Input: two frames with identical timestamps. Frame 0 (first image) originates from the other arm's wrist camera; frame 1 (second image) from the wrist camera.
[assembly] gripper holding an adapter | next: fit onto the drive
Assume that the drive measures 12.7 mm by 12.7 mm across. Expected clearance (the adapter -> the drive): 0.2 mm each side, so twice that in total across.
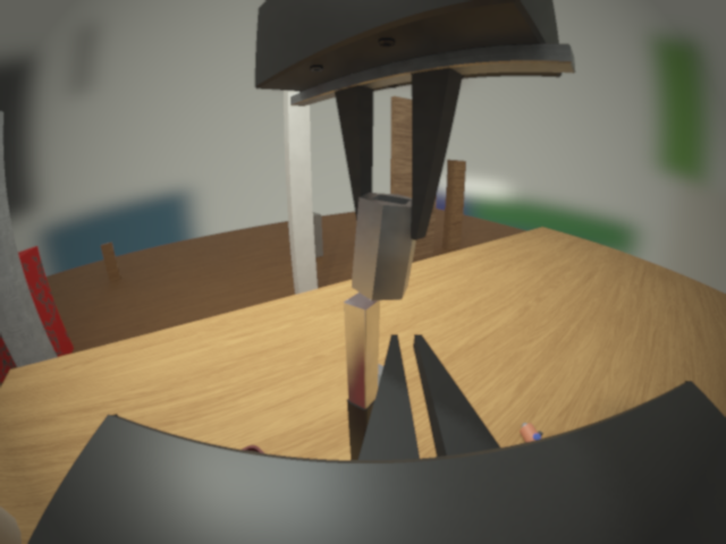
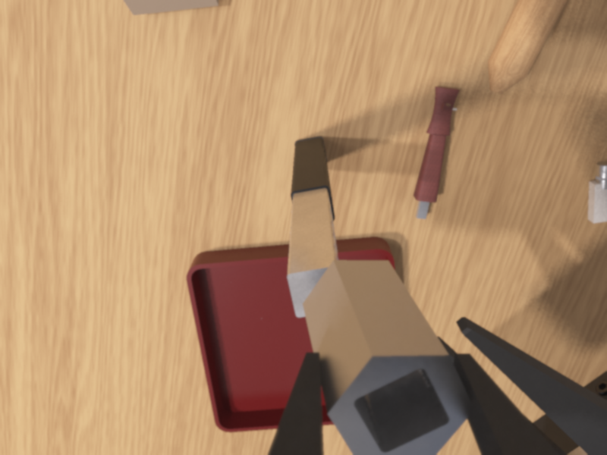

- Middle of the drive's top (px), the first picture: [362, 300]
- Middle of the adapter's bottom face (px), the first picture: [380, 287]
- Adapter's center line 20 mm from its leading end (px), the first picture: [386, 244]
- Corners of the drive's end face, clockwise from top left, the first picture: [342, 302], [358, 292], [381, 298], [365, 310]
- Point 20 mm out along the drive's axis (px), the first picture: [361, 259]
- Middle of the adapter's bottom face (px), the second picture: [356, 303]
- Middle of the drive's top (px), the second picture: [316, 292]
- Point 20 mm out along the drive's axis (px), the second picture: [317, 336]
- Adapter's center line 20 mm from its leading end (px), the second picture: [376, 350]
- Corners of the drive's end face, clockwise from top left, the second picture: [286, 274], [337, 265], [345, 309], [296, 318]
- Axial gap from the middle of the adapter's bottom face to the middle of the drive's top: 9 mm
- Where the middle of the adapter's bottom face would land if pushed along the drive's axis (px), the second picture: [353, 284]
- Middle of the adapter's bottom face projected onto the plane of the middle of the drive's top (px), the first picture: [379, 305]
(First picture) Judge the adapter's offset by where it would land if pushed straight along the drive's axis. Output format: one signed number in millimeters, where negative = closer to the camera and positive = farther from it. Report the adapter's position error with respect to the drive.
-5
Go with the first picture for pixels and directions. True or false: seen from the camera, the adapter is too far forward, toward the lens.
True
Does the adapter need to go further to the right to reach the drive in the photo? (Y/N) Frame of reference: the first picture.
N
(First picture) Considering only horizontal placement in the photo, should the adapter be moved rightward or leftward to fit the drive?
It should be moved leftward.
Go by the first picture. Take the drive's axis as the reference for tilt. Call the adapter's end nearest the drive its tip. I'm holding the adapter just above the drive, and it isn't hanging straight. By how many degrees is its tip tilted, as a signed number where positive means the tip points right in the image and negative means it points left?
-5.6°
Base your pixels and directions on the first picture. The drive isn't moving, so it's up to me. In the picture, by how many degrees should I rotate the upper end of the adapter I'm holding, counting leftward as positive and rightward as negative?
5.6°
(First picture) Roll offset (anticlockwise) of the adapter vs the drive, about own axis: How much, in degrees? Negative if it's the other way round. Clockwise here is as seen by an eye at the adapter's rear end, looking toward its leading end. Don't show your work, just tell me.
+15.7
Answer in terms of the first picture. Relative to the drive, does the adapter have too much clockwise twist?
No.
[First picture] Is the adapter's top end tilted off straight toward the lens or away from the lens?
Toward the lens, 3.6 degrees.
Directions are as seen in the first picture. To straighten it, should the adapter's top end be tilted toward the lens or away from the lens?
Away from the lens, 3.6 degrees.
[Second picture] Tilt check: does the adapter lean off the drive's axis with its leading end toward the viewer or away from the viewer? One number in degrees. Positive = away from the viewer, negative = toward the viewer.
+0.5
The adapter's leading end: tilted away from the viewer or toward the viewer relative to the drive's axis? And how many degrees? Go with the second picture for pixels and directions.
0.5° away
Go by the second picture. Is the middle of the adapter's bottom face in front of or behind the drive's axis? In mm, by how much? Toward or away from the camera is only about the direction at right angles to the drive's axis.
1 mm in front
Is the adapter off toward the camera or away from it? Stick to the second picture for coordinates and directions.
toward
